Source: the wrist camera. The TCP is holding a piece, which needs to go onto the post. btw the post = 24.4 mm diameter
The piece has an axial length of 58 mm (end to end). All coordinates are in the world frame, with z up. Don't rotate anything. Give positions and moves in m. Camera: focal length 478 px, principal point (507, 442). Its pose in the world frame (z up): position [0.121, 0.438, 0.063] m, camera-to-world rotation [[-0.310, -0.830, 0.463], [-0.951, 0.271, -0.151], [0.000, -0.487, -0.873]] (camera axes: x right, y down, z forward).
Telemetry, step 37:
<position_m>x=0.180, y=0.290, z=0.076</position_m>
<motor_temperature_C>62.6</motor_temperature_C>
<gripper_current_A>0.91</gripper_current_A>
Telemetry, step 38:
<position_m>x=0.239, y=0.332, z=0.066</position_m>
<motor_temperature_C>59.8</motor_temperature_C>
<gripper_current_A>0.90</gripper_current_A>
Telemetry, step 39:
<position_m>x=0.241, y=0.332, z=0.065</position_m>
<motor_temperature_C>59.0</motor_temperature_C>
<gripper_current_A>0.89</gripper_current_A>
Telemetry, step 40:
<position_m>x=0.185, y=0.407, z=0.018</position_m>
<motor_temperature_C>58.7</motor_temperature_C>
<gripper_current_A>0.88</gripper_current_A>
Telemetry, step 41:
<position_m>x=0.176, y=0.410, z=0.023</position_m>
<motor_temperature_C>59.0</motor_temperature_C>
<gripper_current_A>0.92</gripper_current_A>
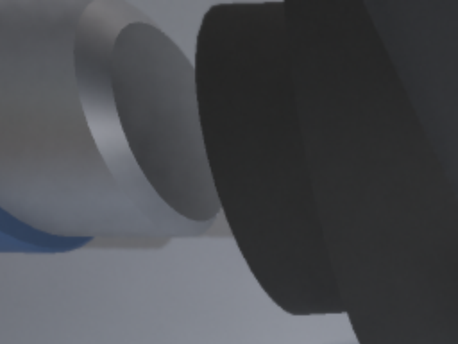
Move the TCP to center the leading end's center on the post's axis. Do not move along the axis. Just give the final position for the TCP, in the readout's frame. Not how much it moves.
x=0.180, y=0.409, z=0.027
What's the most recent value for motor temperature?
59.0 C
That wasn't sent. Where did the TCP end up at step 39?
x=0.241, y=0.332, z=0.065
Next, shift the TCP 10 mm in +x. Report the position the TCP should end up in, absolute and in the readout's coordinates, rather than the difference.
x=0.186, y=0.410, z=0.023
